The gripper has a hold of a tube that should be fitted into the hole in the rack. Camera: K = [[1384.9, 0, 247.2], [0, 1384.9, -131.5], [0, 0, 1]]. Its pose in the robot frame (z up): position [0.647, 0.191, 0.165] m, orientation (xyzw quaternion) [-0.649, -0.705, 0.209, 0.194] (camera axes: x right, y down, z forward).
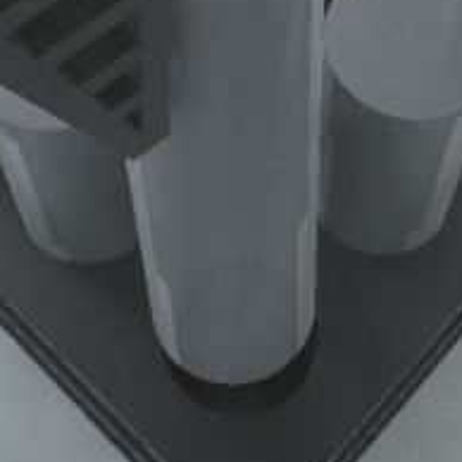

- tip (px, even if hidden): (233, 306)
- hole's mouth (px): (239, 333)
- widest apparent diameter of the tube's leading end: 145 px
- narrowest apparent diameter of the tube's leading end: 137 px
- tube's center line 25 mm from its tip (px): (228, 234)
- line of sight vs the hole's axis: 15°
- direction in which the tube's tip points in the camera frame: [0.02, 0.67, 0.74]
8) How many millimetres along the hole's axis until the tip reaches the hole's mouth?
Unclear from nearly end-on: roughly 11 to 38 mm. A look from the side would help.
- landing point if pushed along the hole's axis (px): (234, 333)
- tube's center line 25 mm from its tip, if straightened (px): (232, 258)
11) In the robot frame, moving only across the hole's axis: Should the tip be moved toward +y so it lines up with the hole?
yes
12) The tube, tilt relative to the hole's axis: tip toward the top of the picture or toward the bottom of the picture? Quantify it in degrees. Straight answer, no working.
down, 9°
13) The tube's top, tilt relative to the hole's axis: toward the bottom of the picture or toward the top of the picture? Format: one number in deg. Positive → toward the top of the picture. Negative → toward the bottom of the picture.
+9
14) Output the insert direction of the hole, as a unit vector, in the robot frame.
[0.00, 0.00, -1.00]
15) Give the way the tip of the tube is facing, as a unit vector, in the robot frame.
[0.15, 0.04, -0.99]
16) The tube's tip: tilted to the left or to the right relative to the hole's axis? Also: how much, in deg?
right, 1°
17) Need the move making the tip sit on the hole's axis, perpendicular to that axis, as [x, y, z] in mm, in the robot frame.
[-0.1, 0.9, 0.0]
